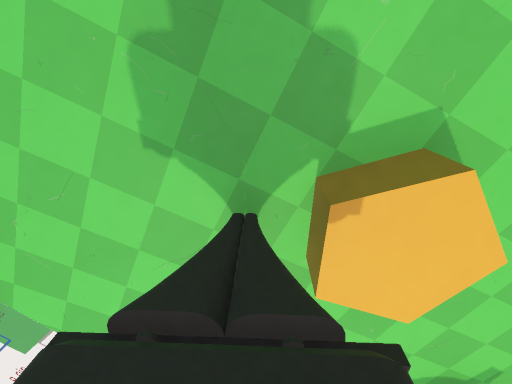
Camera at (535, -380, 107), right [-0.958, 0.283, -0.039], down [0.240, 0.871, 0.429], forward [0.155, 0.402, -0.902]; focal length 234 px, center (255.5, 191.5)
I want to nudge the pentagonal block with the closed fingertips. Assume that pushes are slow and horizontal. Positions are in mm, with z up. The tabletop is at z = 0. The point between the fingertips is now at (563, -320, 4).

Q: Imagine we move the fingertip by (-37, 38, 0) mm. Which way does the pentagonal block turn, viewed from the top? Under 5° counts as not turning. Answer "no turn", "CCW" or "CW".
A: CCW

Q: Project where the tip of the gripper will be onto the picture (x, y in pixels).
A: (328, 262)
